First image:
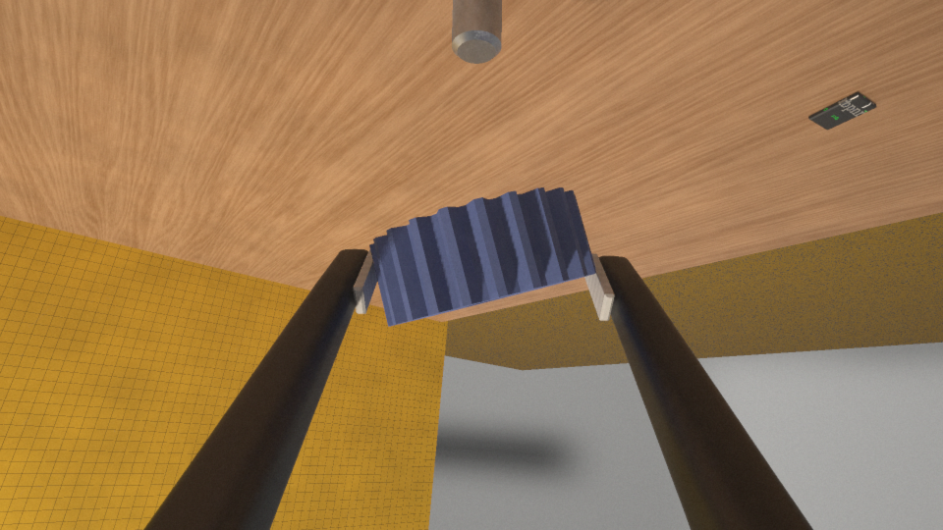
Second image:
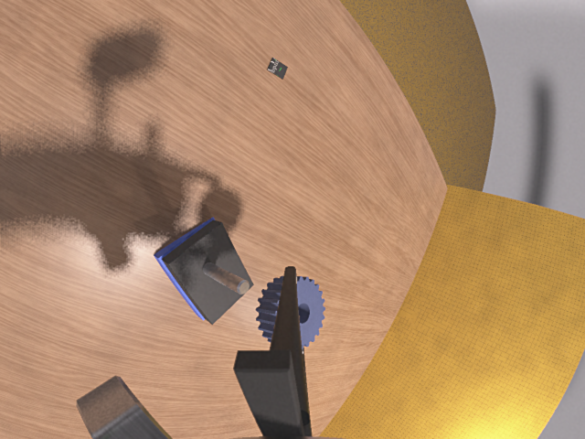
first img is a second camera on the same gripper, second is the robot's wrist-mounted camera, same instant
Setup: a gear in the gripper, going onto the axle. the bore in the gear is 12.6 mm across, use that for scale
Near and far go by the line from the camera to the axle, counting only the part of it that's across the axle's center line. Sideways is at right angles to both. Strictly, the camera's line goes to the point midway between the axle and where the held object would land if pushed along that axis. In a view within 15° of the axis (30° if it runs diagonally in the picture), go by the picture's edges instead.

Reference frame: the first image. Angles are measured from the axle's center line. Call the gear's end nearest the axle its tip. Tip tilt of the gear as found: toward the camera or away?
As found, the tip is tilted 3.4° toward the camera.
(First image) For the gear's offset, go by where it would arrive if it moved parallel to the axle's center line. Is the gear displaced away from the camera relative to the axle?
No
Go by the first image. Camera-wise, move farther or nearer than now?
Farther
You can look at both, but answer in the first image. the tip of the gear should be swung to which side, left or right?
right
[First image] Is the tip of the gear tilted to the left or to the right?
The tip is tilted to the left.
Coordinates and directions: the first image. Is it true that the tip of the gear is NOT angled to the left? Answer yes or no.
no
